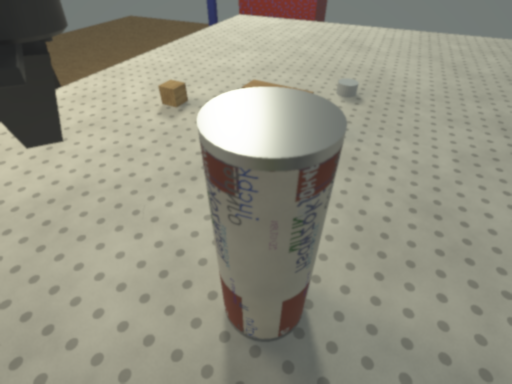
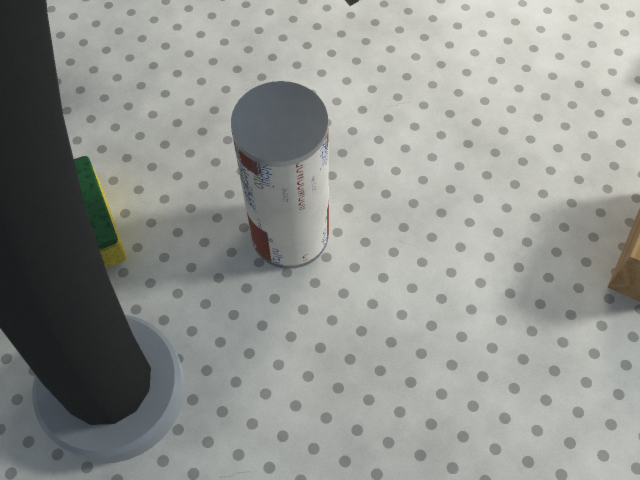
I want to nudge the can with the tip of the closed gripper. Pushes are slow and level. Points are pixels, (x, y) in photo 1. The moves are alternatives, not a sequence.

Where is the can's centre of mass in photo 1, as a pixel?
[266, 235]

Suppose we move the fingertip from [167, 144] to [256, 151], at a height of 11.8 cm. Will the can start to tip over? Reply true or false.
true

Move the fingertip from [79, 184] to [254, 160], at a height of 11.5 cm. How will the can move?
It starts to tip over.
